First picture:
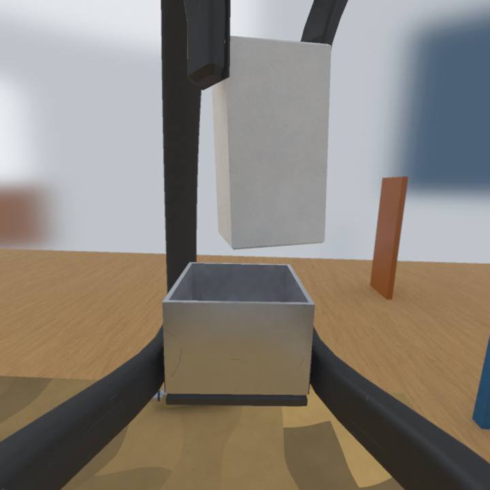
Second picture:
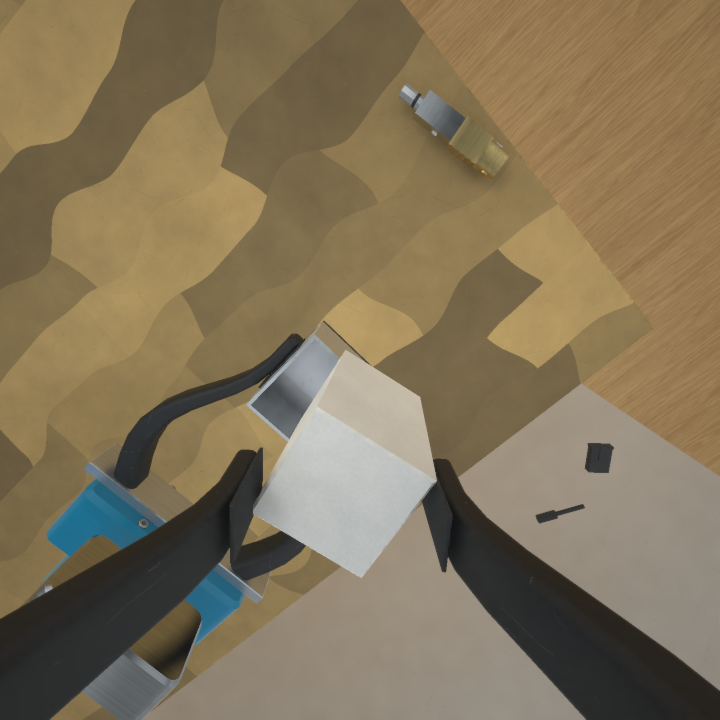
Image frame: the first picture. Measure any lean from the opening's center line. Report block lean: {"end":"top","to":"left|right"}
{"end":"top","to":"left"}
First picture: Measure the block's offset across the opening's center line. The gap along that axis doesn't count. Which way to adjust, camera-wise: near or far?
Near.
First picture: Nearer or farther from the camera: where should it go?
nearer
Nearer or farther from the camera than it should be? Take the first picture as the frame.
farther
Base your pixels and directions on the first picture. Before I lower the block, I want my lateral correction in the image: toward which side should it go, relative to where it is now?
The left.
